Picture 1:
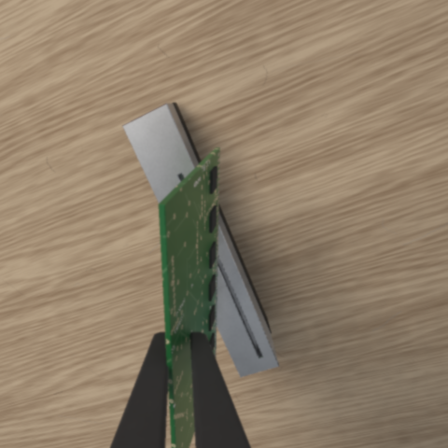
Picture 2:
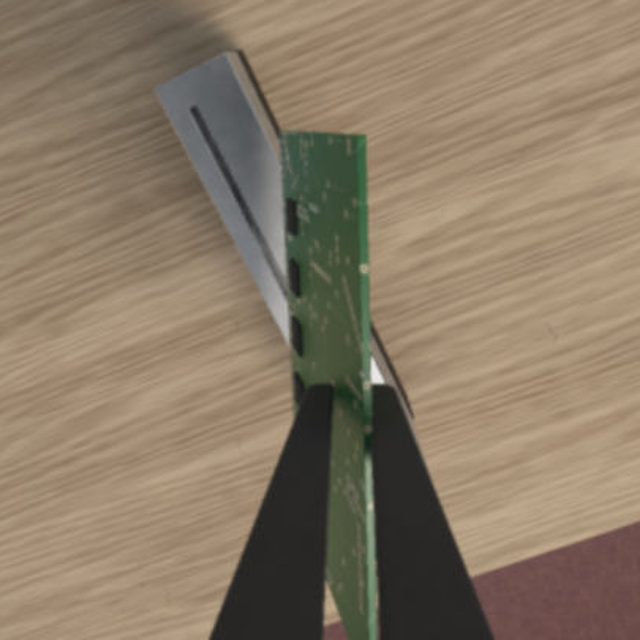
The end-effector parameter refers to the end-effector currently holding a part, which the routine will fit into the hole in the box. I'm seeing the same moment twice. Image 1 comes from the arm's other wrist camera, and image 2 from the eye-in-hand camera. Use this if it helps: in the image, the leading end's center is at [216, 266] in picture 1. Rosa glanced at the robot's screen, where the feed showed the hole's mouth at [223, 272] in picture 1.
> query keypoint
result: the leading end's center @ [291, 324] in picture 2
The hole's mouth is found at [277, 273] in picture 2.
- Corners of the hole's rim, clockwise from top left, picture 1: [179, 180], [183, 178], [261, 353], [257, 354]
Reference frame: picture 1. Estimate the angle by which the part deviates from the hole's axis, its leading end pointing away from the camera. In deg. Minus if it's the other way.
-4.4
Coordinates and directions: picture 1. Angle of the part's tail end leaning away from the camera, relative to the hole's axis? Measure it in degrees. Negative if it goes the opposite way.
4.4
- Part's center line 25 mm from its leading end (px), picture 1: [202, 299]
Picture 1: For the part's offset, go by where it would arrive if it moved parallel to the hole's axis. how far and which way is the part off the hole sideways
2.9 mm left
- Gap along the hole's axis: 14.0 mm
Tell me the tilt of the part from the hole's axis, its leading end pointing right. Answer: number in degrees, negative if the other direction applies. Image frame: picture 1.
12.5
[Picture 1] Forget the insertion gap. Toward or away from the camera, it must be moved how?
Away from the camera
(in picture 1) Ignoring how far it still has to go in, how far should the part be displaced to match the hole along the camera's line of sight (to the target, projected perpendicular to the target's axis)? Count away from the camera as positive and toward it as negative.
+9.1 mm
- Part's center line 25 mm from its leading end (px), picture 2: [313, 358]
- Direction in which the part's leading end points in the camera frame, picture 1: [0.32, -0.43, 0.84]
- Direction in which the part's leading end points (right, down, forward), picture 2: [-0.23, -0.19, 0.96]
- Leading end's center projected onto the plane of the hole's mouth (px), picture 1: [215, 254]
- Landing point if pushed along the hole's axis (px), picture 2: [292, 303]
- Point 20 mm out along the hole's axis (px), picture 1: [225, 292]
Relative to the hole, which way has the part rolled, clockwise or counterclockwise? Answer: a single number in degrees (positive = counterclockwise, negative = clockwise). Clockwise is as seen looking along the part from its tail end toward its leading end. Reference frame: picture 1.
-23.5
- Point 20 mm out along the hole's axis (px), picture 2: [274, 300]
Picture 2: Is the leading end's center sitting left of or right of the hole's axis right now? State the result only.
Right
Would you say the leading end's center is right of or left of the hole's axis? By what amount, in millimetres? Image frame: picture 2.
Right, 4.6 mm
